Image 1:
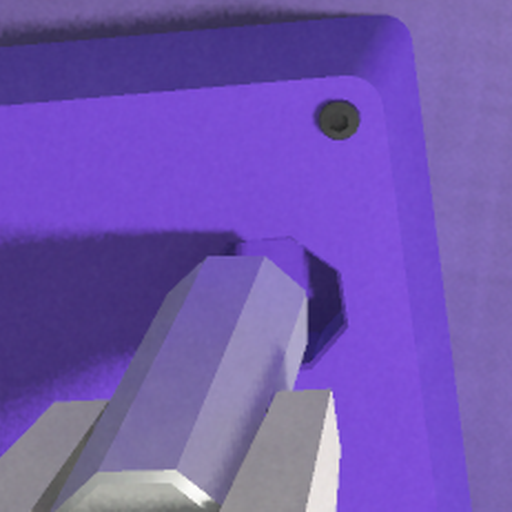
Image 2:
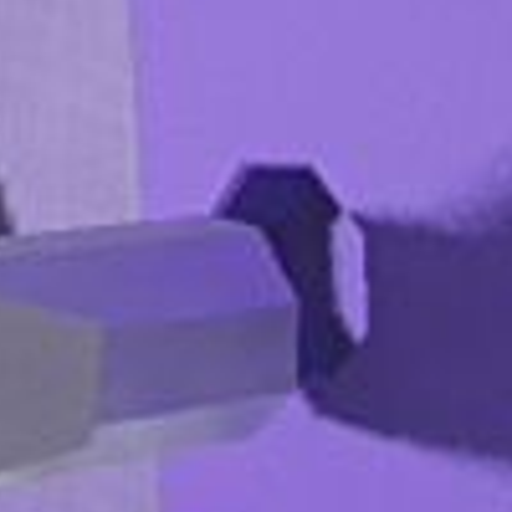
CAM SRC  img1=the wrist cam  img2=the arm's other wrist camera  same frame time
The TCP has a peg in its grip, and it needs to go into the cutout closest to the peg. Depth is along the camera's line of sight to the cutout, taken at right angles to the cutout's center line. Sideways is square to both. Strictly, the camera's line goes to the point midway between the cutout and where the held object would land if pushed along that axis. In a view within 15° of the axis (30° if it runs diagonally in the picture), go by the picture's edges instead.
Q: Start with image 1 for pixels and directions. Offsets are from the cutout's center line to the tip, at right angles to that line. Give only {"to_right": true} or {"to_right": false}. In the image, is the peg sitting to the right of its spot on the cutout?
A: {"to_right": false}

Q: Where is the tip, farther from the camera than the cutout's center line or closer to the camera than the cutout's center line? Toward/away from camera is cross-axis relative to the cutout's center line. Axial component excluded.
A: Closer

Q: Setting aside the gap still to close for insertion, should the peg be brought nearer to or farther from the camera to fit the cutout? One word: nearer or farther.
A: farther

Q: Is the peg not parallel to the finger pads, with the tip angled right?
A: No
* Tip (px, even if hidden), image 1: (239, 314)
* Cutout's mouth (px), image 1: (270, 306)
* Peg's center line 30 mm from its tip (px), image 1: (179, 458)
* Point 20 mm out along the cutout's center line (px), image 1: (229, 391)
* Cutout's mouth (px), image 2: (281, 278)
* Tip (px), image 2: (235, 324)
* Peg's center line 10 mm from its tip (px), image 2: (131, 340)
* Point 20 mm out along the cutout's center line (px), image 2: (84, 308)
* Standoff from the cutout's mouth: 6.7 mm
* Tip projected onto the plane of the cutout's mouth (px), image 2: (298, 313)
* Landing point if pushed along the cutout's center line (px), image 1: (253, 288)

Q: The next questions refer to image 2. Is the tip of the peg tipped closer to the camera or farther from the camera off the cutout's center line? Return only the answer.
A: Closer

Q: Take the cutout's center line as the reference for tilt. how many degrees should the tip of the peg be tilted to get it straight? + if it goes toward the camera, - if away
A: -3°

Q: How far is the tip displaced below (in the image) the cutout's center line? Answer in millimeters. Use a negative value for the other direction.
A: +3.0

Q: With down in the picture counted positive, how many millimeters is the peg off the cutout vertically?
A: 3.0 mm
